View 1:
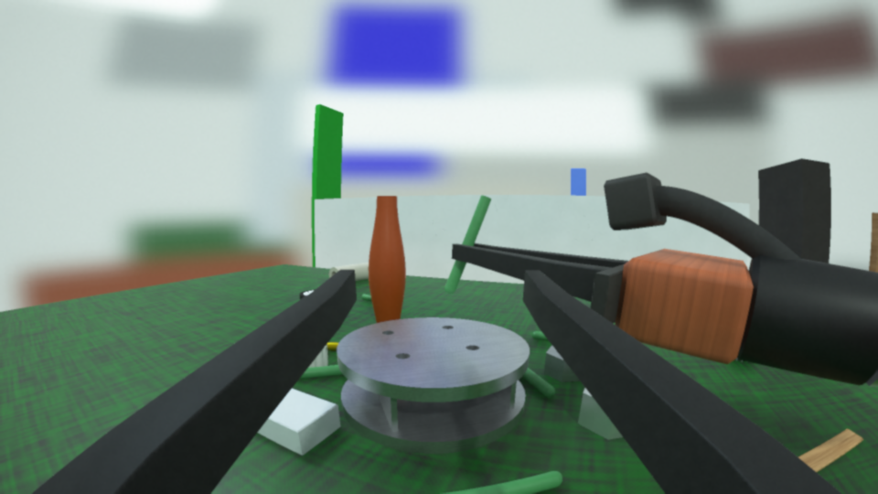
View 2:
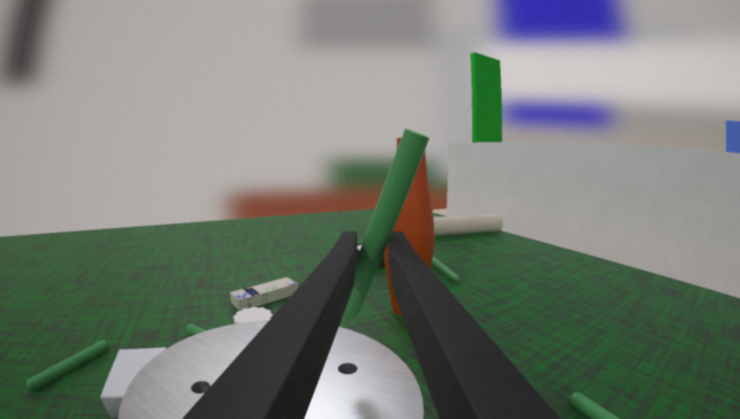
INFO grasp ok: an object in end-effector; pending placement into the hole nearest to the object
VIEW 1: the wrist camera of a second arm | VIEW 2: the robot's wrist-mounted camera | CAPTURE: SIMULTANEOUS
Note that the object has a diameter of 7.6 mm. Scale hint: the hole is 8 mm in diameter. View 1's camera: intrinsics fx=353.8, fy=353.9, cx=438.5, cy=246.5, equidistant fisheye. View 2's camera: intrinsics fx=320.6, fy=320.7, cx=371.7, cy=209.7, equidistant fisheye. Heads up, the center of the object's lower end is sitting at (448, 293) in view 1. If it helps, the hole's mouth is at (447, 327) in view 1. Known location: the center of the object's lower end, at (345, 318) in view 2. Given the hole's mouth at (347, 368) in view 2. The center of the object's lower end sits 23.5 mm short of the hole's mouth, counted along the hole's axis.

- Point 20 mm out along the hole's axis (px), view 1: (448, 298)
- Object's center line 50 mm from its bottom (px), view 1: (476, 223)
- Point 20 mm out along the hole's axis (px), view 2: (346, 326)
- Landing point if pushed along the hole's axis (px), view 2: (347, 368)
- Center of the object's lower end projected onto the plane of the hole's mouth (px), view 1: (447, 327)
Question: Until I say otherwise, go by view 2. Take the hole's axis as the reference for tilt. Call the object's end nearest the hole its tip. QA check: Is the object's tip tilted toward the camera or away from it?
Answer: The tip is tilted 13° away from the camera.
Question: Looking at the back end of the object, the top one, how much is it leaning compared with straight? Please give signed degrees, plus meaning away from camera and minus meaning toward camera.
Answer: -13°
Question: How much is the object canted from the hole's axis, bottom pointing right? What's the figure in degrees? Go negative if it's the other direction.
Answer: -18
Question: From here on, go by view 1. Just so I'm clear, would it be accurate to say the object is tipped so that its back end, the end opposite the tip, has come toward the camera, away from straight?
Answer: No
